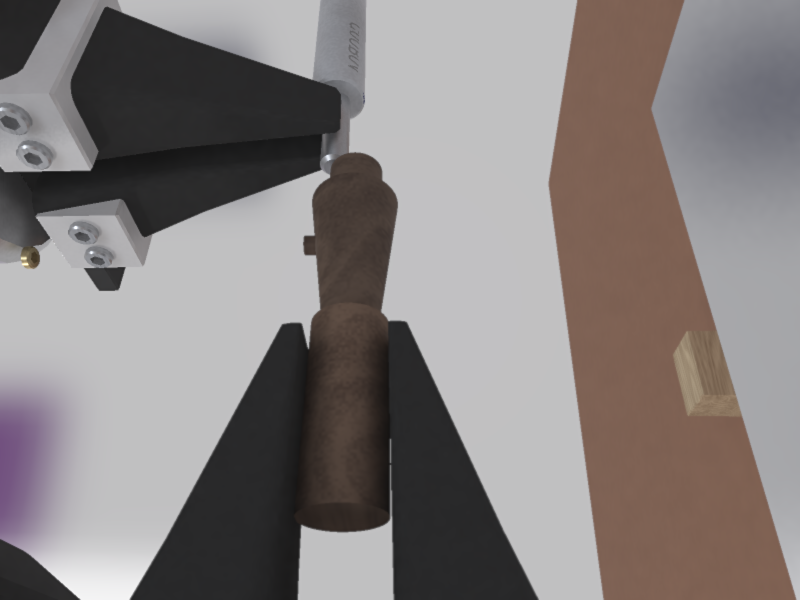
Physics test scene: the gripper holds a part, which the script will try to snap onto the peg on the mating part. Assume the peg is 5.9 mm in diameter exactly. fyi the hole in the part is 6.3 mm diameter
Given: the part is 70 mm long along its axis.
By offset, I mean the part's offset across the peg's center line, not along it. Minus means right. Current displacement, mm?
-4.6 mm
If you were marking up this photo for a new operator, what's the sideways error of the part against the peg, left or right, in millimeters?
Right, 4.6 mm
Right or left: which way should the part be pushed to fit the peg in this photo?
It should be pushed to the left.
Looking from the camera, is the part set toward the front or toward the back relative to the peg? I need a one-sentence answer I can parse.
It is set toward the front.
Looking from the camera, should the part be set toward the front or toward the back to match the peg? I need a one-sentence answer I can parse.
It should be set toward the back.
